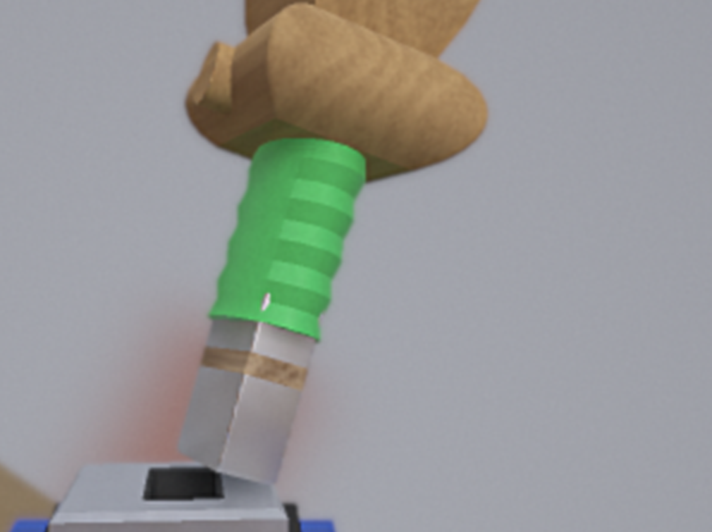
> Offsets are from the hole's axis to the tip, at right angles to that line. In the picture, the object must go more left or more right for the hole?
More left

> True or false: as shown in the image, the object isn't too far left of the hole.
True

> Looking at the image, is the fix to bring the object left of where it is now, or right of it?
The fix is to bring it left.

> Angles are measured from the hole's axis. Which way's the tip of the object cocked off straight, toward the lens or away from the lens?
Toward

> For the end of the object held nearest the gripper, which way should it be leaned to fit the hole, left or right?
left

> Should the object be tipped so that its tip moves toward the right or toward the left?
Its tip should move toward the right.

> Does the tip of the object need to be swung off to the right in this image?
Yes.
